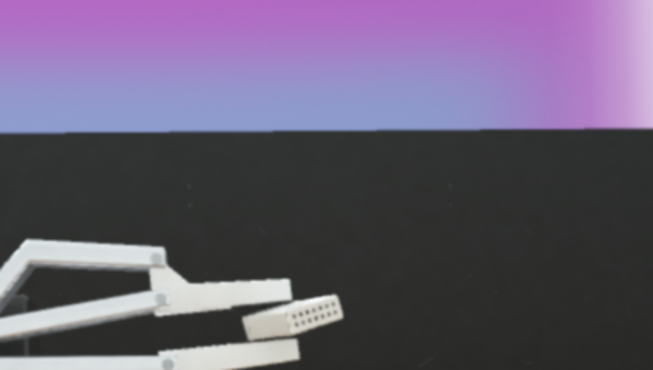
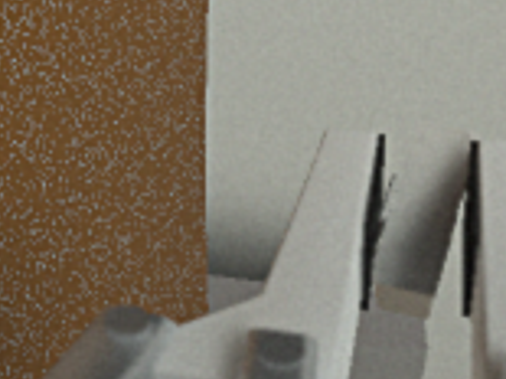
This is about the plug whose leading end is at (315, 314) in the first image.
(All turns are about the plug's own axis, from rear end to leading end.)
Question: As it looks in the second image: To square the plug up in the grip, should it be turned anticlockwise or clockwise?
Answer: Anticlockwise
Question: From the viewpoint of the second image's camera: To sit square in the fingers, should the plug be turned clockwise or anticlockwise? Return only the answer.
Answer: Anticlockwise
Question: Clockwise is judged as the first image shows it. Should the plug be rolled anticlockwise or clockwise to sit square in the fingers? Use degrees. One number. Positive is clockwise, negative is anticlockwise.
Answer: +11
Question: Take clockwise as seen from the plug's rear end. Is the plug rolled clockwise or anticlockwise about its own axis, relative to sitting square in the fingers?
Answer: Clockwise
